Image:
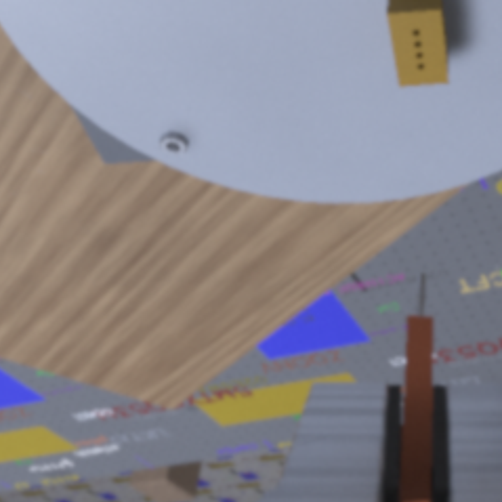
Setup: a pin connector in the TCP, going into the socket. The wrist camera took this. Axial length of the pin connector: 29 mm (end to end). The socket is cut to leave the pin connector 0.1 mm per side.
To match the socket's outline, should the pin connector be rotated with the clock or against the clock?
against

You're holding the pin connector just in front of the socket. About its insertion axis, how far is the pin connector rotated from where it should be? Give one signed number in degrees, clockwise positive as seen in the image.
+6°

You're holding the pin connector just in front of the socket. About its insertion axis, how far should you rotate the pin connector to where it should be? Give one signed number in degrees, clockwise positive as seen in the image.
-6°

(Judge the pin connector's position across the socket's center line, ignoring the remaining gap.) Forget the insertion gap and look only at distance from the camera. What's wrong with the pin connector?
Too far from the camera.

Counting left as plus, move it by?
1 mm

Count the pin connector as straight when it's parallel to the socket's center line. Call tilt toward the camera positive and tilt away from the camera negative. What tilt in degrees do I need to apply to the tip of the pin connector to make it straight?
-8°

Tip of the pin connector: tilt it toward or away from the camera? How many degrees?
Away, 8°
